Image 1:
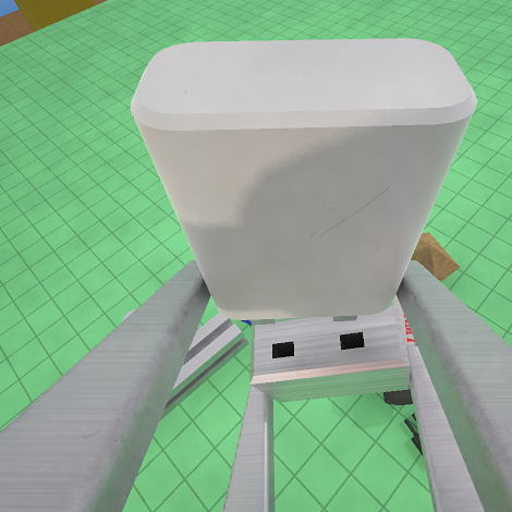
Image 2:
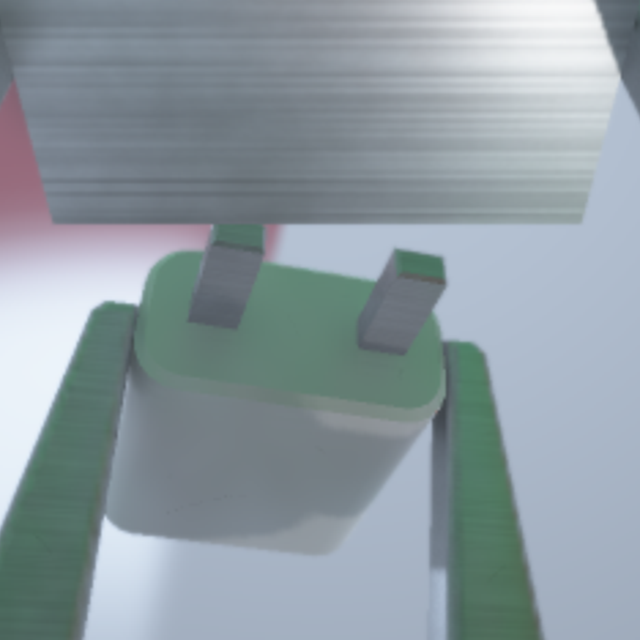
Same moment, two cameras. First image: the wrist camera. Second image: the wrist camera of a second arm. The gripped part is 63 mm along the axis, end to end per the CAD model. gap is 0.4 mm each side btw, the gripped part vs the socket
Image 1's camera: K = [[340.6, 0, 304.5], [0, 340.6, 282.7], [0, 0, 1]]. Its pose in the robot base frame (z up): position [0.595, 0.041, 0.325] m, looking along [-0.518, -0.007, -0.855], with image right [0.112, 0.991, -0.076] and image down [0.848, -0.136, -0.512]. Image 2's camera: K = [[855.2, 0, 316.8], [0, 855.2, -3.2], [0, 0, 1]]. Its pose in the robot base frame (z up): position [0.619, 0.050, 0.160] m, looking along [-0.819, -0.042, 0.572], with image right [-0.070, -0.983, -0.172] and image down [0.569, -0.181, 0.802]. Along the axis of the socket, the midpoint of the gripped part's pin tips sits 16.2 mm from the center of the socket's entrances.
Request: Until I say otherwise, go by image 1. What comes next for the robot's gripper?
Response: Swing the gripped part's back end 14 degrees left and 4 degrees down in the image, pivoting on its leading end. Move the gripped part 3 mm down in the image. Then push it straight in.
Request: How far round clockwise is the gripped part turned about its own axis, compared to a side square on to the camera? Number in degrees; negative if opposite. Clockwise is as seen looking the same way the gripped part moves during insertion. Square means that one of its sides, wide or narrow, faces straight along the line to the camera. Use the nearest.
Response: -3
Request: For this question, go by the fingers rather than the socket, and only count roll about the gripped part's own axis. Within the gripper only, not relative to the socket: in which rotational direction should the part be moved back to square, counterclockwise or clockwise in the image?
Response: Clockwise
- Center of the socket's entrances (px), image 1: [316, 345]
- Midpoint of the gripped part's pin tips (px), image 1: [303, 317]
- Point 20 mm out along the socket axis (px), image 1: [300, 320]
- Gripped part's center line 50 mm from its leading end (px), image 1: [304, 164]
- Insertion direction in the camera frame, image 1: [0.25, 0.48, 0.84]
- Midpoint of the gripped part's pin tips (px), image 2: [332, 248]
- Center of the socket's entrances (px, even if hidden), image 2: [335, 166]
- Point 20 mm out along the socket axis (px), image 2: [333, 287]
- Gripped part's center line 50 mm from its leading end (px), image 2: [246, 442]
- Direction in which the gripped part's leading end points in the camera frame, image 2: [0.25, -0.76, -0.60]
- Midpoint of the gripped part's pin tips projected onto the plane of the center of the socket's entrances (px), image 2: [334, 148]
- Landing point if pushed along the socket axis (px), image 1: [316, 337]
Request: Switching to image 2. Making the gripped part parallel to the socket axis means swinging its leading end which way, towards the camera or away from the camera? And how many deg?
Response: Away, 3 degrees
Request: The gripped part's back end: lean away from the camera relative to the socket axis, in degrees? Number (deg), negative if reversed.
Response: 3
